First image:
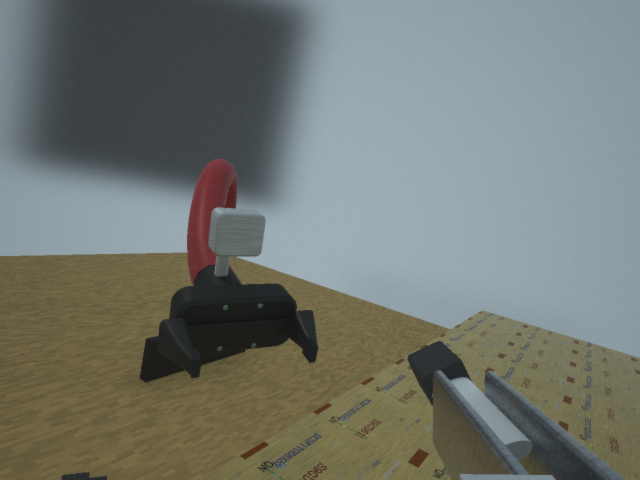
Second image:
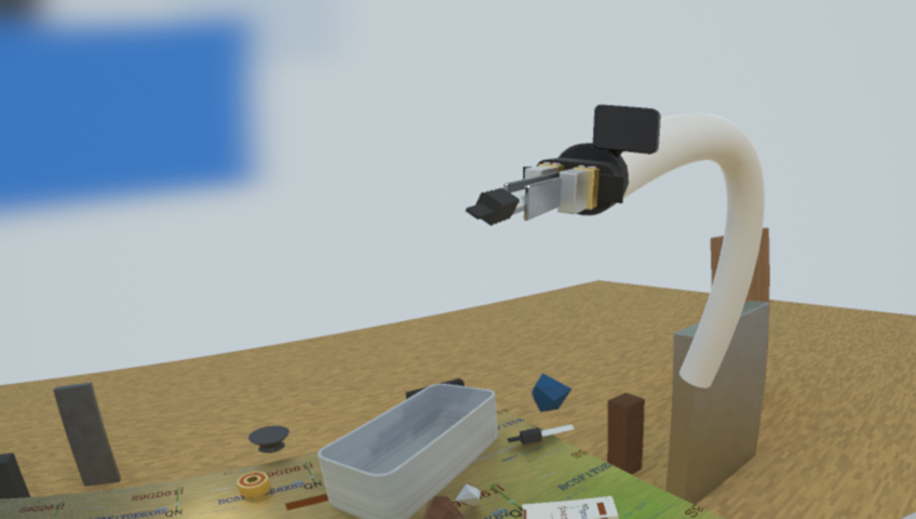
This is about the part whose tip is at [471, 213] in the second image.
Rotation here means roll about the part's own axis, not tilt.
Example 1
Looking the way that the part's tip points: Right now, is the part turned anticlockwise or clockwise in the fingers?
Anticlockwise

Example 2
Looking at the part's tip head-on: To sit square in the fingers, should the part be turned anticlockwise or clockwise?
Anticlockwise

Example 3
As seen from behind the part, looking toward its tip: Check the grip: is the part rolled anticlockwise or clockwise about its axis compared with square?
Anticlockwise

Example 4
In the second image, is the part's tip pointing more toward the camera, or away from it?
Toward
